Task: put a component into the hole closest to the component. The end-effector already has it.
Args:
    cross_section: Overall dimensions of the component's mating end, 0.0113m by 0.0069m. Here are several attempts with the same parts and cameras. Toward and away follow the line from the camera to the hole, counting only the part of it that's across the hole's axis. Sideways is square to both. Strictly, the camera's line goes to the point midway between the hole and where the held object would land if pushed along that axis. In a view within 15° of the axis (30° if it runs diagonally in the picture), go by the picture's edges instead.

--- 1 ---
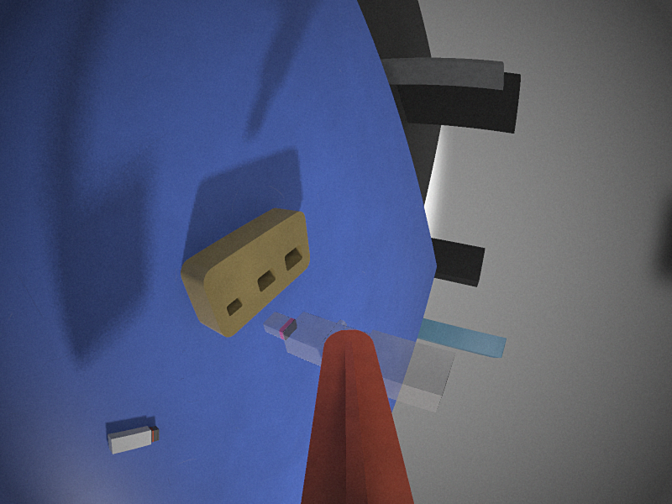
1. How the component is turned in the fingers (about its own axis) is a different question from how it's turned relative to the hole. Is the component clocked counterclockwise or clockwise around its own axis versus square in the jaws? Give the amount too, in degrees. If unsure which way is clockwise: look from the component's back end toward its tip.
0°
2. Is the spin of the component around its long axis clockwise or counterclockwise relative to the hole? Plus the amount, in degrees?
0°
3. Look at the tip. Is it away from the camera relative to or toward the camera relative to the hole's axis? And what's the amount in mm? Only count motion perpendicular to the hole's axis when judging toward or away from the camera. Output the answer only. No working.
away, 0.2 mm
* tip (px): (270, 321)
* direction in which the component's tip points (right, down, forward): [-0.87, -0.19, 0.45]

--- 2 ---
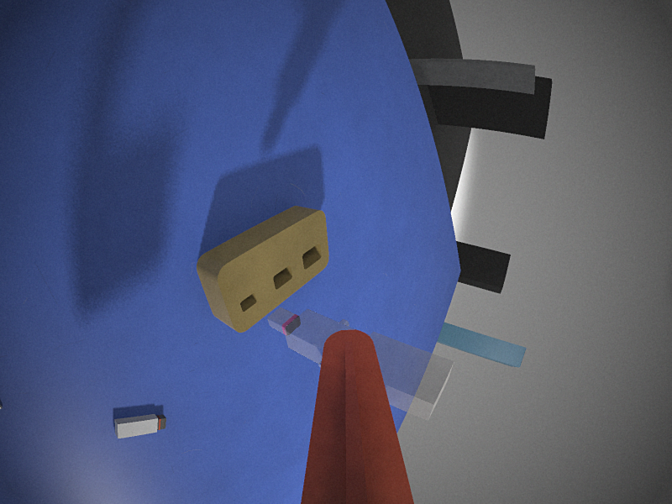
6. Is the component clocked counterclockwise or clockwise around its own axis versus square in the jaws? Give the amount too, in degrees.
0°
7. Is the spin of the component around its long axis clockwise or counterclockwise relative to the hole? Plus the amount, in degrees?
0°
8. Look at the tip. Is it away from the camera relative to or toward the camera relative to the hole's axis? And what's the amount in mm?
0.0 mm
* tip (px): (275, 316)
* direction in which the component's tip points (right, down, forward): [-0.82, -0.24, 0.52]

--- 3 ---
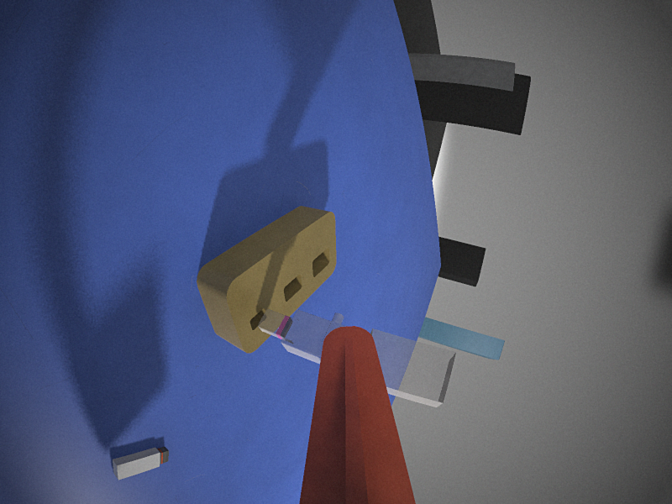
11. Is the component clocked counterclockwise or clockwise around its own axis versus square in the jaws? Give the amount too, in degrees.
counterclockwise, 21°
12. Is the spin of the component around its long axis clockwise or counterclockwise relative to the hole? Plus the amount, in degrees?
counterclockwise, 21°
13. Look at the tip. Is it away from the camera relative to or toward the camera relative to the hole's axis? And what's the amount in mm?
away, 0.8 mm
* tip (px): (264, 319)
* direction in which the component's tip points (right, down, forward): [-0.92, -0.24, 0.31]

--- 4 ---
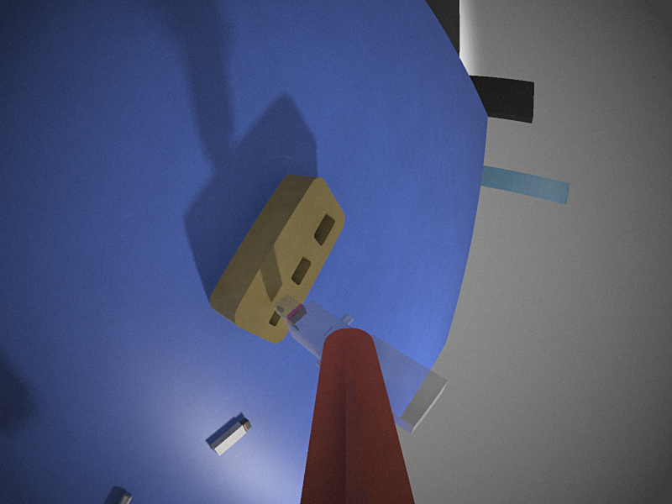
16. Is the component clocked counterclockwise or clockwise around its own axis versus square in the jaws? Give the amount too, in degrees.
counterclockwise, 11°
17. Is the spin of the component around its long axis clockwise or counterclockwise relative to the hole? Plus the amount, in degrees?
clockwise, 21°
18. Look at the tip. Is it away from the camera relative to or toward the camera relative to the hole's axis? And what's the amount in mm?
toward, 5.6 mm
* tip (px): (282, 303)
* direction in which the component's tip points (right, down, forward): [-0.72, -0.38, 0.58]

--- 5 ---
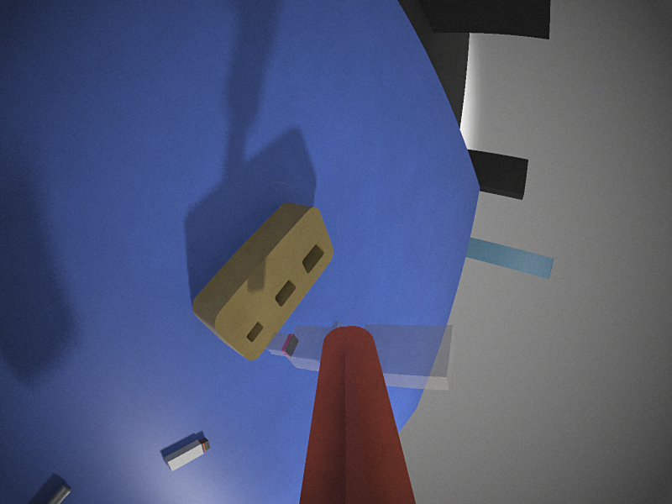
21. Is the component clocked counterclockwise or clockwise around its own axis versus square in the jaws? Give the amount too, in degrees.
counterclockwise, 14°
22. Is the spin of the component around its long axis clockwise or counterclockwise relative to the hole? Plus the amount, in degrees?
clockwise, 3°
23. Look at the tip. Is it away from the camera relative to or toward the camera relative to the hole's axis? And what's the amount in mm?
away, 1.8 mm
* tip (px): (272, 342)
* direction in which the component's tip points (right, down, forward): [-0.87, 0.07, 0.48]
